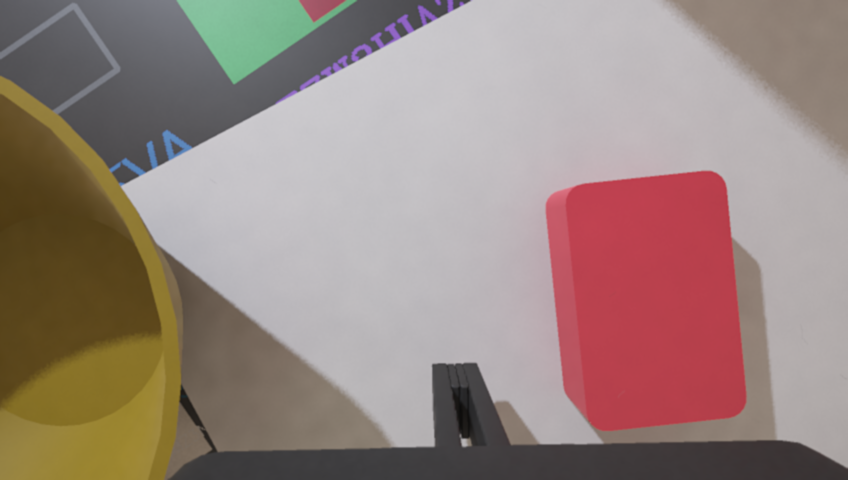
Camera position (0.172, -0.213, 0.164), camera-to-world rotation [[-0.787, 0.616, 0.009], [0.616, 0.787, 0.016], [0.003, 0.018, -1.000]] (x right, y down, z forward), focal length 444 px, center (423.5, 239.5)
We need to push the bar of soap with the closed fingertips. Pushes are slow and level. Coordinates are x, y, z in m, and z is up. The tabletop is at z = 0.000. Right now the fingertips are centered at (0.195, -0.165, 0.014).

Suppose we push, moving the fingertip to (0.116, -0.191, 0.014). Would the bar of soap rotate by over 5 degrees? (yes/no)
yes

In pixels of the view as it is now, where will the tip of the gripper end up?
(594, 181)

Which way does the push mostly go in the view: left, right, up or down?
up

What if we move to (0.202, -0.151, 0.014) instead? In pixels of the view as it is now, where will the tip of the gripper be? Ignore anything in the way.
(465, 430)

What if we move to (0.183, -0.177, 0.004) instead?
(459, 330)
